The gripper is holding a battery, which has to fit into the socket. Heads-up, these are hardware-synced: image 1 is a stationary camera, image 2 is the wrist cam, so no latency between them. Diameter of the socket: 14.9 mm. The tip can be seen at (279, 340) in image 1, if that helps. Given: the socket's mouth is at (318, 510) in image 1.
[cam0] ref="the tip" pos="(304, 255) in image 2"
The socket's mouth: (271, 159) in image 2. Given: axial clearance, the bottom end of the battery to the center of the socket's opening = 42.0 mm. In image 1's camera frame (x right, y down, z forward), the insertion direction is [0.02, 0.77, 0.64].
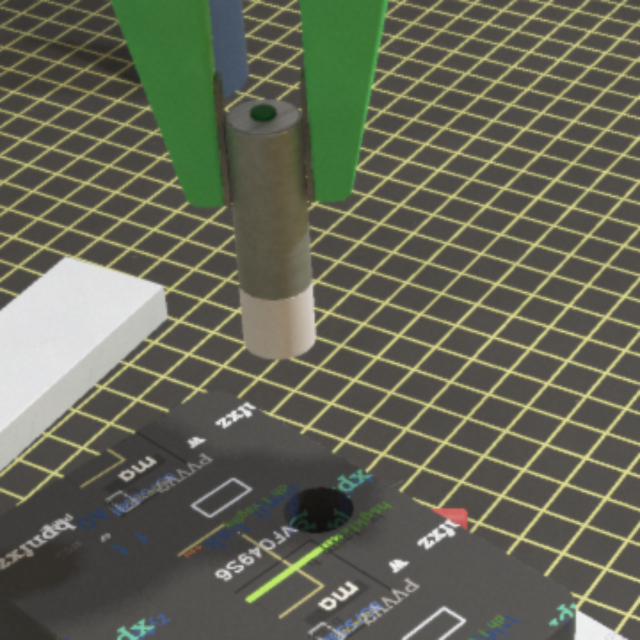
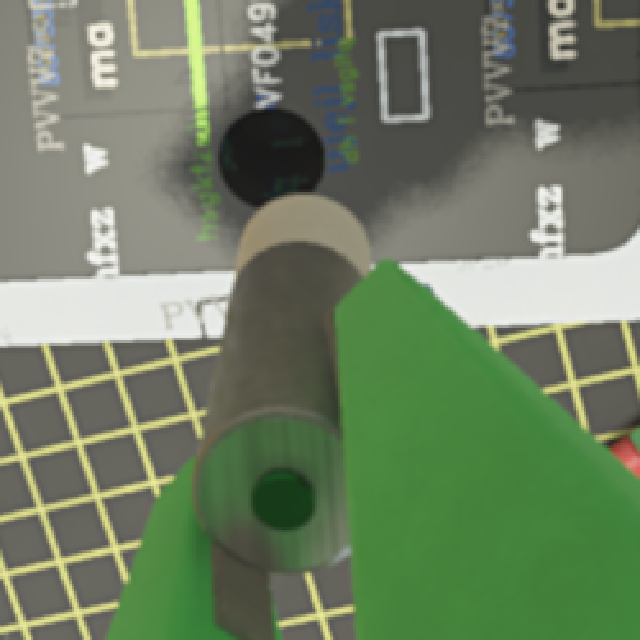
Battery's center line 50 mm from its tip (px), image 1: (263, 116)
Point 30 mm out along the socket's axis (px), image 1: (308, 397)
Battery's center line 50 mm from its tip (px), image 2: (283, 495)
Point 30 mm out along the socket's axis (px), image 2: (258, 230)
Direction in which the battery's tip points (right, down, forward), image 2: [0.10, -0.25, 0.96]
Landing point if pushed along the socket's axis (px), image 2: (313, 150)
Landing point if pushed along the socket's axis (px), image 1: (295, 500)
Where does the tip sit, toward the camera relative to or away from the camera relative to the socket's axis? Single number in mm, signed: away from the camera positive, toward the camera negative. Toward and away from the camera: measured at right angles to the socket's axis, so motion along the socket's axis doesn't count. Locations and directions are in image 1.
+3.8
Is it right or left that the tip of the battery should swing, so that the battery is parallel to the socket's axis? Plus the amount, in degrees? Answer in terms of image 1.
Right, 1.2°
